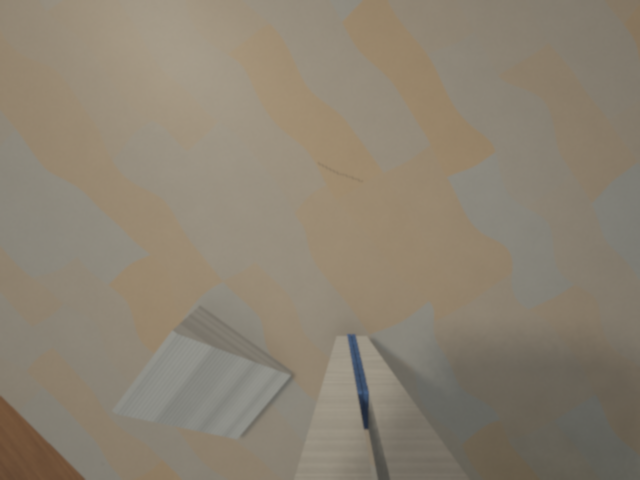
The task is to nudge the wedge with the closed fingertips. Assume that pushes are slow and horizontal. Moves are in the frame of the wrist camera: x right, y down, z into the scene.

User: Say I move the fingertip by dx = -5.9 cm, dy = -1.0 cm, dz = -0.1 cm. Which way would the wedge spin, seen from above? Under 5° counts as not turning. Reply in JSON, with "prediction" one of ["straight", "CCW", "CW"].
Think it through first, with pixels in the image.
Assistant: The push goes from (351, 347) to (192, 322).
In the image, it goes mostly left.
The center of mass is at (201, 374). Projected to the push's height, it's at (204, 370).
The push's line passes above the center of mass.
Pushing left, above the center of mass, turns it counterclockwise.
Answer: {"prediction": "CCW"}
